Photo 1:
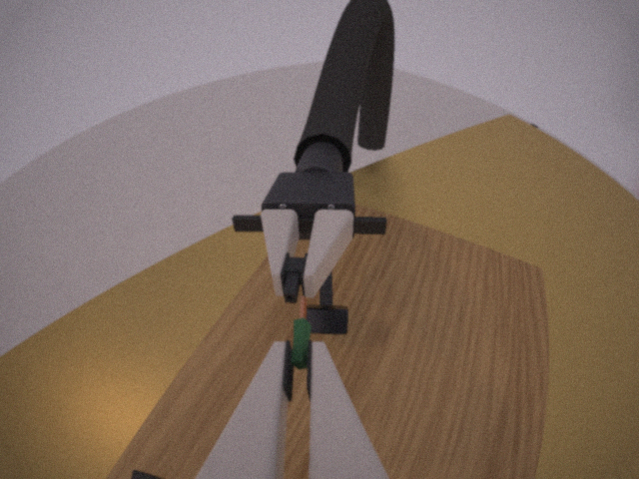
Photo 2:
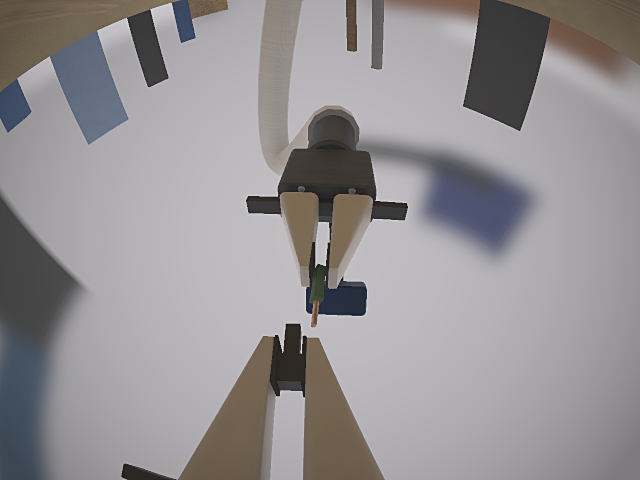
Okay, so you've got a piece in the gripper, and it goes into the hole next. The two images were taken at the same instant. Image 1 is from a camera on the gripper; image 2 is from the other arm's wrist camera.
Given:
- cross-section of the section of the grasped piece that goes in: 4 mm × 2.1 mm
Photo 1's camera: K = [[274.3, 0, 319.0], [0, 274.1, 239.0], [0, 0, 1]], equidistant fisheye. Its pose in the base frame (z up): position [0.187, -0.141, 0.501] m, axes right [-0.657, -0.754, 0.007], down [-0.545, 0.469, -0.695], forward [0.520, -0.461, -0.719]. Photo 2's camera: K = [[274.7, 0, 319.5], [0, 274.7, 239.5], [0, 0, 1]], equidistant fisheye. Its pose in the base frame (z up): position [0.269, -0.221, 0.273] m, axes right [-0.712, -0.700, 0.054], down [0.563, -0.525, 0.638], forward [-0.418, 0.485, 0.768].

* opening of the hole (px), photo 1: [289, 298]
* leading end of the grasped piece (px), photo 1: [303, 298]
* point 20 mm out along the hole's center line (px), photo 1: [282, 330]
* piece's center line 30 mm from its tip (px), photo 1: [300, 355]
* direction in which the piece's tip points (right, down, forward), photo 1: [0.01, -0.62, 0.78]
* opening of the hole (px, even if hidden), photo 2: [293, 327]
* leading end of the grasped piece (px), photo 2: [313, 325]
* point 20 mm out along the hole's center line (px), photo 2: [296, 292]
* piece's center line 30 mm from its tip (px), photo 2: [319, 275]
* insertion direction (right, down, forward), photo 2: [0.00, 0.63, -0.77]
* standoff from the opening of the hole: 6 mm
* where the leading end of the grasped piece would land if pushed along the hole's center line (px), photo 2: [313, 336]
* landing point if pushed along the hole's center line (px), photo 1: [305, 290]
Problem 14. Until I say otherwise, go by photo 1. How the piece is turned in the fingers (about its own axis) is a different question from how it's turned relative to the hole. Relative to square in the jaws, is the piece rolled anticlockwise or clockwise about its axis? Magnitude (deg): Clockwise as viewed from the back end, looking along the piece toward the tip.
Can't tell exactly from this view: probably between 8° anticlockwise and 51° anticlockwise. A closer look or another angle would help.
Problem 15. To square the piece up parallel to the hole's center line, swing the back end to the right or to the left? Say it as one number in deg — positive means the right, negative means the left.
-5
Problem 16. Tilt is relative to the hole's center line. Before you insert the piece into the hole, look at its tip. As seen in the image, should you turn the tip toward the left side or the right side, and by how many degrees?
The right side, 5 degrees
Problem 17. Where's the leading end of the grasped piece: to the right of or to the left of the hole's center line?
right
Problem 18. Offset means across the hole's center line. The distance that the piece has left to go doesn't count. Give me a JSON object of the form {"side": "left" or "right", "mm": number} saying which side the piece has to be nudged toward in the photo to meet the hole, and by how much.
{"side": "left", "mm": 7}
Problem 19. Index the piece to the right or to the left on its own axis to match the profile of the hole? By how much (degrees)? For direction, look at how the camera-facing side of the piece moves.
Hard to tell from this view: probably between 18° right and 61° right. A closer look or another angle would help.
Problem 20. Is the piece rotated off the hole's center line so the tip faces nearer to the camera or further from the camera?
nearer
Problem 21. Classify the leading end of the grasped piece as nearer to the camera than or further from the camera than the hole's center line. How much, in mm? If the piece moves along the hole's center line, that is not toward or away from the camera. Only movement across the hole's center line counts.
nearer, 8 mm
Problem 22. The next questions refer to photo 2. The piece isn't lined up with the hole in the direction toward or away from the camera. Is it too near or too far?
Too far
